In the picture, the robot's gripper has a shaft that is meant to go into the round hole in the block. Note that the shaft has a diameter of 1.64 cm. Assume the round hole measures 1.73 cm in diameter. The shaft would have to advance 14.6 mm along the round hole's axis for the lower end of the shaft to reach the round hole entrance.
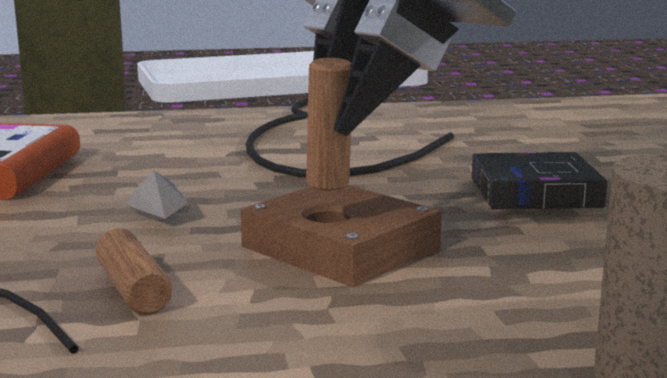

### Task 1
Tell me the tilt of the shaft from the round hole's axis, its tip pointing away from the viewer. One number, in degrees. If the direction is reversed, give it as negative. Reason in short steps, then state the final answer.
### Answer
Tip at x=327, y=184
30 mm back along its center line: x=330, y=108
If it were straight, that would be at x=327, y=107
The difference has a component of 1.1 px toward the viewer
At about 0.59 px/mm, that's 1.1 / 0.59 = 1.9 mm
Its rear end leans asin(1.9 / 30) = 4° that way, so its tip points away from the viewer
Answer: +4

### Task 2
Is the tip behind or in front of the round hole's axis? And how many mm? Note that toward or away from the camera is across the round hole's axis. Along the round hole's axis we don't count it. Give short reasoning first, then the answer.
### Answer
Tip at x=327, y=184, round hole at x=327, y=213
Gap along the axis ≈ 14.6 mm
Pushed straight in, it lands at x=327, y=220
Its miss has a component of 6.6 px toward the viewer
Scale that way ≈ 0.85 px/mm
Offset = 6.6 / 0.85 = 7.8 mm
Answer: In front, 7.8 mm

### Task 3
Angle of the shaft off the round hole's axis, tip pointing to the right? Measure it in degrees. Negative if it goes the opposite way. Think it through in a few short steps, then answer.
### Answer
Tip at x=327, y=184
30 mm back along its center line: x=330, y=108
If it were straight, that would be at x=327, y=107
The difference has a component of 2.6 px to the right
At about 2.7 px/mm, that's 2.6 / 2.7 = 1.0 mm
Its rear end leans asin(1.0 / 30) = 2° that way, so its tip points to the left
Answer: -2

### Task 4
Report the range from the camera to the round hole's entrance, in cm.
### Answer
36.8 cm

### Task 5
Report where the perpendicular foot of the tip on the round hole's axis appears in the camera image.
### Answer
x=327, y=178

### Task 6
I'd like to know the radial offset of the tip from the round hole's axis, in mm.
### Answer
7.8 mm
